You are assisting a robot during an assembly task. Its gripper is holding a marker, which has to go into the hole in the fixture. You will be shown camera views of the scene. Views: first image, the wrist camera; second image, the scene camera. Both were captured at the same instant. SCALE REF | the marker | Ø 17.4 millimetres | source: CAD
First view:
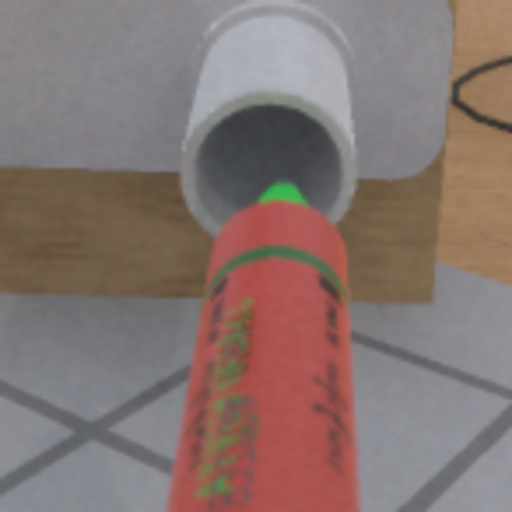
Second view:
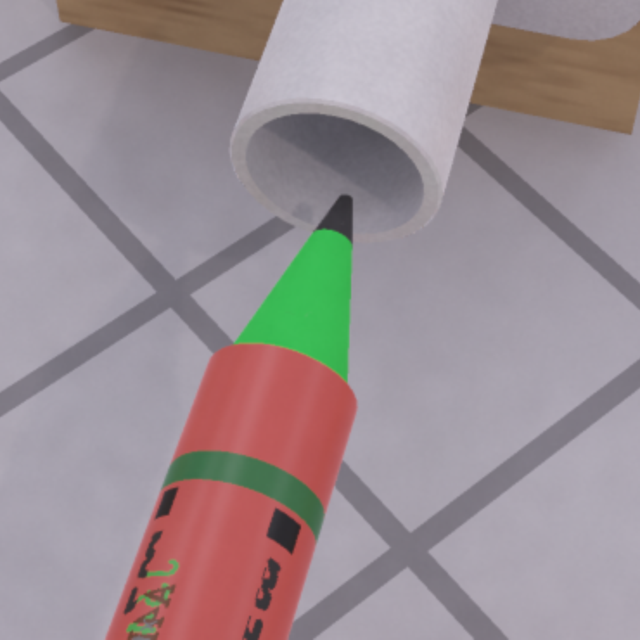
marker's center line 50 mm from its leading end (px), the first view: (273, 348)
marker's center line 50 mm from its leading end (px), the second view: (221, 567)
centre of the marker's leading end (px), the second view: (346, 198)
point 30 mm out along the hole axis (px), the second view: (266, 379)
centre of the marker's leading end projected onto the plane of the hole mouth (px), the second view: (352, 179)
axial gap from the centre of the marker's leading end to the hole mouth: 3 mm
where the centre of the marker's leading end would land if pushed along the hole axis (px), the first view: (284, 174)
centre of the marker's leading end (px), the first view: (283, 182)
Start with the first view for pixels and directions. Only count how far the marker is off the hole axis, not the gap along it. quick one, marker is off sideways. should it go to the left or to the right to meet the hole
to the left
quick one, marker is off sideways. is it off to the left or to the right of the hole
to the right
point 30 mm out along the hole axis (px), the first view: (263, 260)
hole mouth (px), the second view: (334, 175)
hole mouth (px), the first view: (268, 174)
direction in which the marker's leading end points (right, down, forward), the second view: [0.26, -0.77, 0.59]
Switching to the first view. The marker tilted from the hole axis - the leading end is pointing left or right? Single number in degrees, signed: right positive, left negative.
1
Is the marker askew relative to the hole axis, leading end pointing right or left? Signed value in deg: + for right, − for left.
1
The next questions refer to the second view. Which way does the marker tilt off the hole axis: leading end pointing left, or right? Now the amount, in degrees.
right, 1°
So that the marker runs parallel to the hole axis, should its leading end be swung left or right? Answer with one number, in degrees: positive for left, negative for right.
1
